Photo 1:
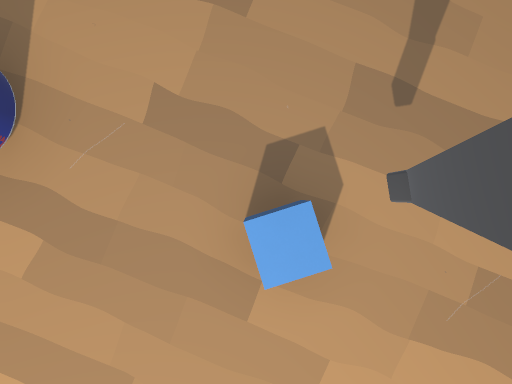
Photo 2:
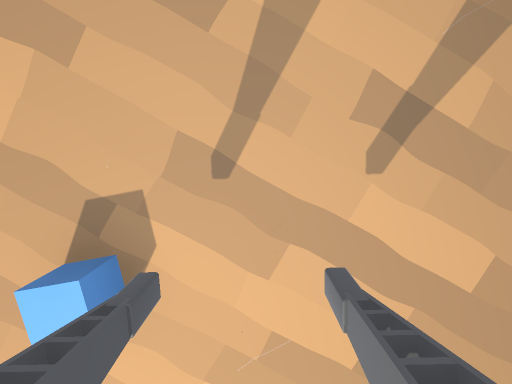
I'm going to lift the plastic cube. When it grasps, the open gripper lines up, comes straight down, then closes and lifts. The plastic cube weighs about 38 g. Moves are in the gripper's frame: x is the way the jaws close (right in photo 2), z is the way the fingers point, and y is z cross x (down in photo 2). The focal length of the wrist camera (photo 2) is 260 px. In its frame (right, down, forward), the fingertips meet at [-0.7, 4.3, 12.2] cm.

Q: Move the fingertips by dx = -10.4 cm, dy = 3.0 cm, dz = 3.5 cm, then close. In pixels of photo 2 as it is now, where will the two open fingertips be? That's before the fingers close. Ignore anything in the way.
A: [20, 307] and [142, 304]

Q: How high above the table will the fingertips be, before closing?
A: 0.9 cm

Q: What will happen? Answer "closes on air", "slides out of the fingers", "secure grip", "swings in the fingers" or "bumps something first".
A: secure grip

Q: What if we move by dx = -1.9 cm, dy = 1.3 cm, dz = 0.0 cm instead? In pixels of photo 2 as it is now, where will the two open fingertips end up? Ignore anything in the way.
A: [122, 311] and [283, 308]

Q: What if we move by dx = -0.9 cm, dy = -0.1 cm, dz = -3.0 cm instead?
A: [104, 325] and [321, 321]
